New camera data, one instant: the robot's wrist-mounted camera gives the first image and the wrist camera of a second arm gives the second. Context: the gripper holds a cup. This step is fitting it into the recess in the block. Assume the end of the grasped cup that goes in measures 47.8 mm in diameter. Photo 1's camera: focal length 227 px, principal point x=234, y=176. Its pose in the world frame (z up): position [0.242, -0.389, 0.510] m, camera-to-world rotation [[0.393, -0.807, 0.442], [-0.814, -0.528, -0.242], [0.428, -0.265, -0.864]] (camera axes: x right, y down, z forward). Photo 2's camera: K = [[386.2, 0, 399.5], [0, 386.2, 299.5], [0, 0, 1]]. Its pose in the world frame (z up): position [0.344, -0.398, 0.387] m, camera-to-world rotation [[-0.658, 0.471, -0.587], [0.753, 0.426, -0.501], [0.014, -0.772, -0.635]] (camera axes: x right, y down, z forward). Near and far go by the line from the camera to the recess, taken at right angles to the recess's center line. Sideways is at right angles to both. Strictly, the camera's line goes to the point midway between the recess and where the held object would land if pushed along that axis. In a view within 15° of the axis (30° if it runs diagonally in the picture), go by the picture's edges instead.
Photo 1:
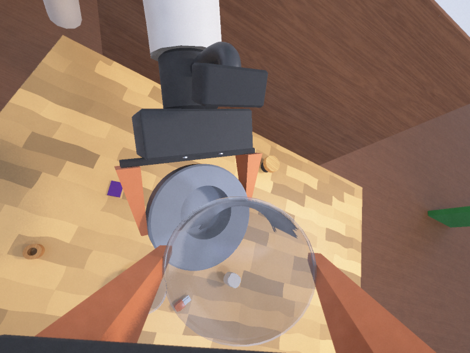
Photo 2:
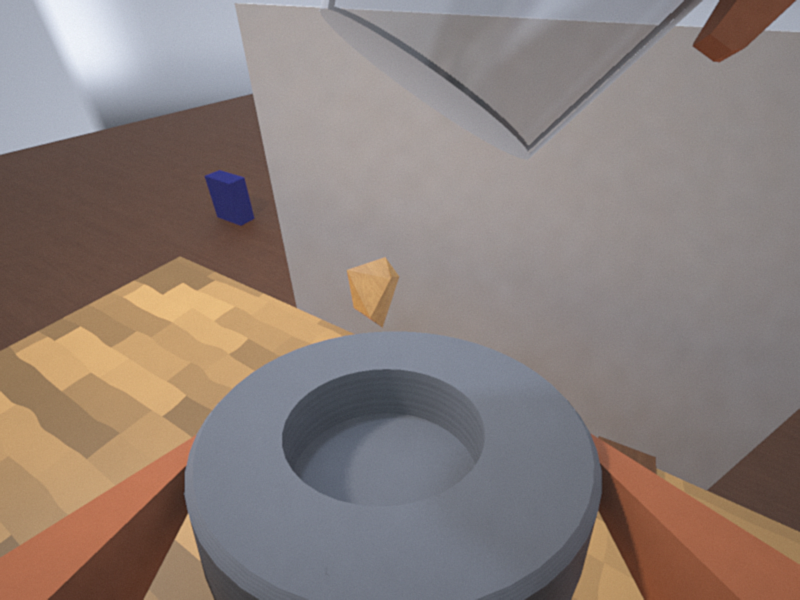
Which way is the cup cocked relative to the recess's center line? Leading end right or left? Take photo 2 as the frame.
Left
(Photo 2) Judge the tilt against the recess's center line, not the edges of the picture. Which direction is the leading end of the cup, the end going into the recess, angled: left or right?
left
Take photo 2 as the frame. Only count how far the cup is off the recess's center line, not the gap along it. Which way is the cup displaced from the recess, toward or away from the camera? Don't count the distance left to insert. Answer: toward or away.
away
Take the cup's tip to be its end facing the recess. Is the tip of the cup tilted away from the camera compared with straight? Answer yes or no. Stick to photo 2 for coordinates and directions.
yes
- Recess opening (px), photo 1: x=207, y=212
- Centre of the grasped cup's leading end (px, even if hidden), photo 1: x=239, y=239
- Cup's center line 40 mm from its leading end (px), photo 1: x=238, y=269
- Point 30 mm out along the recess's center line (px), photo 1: x=220, y=218
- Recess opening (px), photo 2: x=384, y=421
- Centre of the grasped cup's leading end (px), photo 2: x=429, y=92
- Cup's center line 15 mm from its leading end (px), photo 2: x=473, y=14
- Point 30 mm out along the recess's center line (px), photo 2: x=383, y=319
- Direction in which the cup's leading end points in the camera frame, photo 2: [-0.52, 0.78, 0.34]
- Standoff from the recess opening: 79 mm
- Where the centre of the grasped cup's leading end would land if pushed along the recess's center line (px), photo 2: x=419, y=417
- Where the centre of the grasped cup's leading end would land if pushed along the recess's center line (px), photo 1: x=198, y=216
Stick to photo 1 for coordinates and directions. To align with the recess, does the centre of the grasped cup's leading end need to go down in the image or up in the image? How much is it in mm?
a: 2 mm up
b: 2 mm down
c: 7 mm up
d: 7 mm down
c
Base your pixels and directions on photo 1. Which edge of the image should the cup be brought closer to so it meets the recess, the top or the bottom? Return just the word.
top
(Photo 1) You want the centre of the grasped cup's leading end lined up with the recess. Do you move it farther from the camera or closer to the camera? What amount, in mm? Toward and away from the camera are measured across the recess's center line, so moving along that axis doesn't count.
Farther, 7 mm
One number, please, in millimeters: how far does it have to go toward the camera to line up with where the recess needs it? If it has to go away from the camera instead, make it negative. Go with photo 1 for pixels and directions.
-7 mm
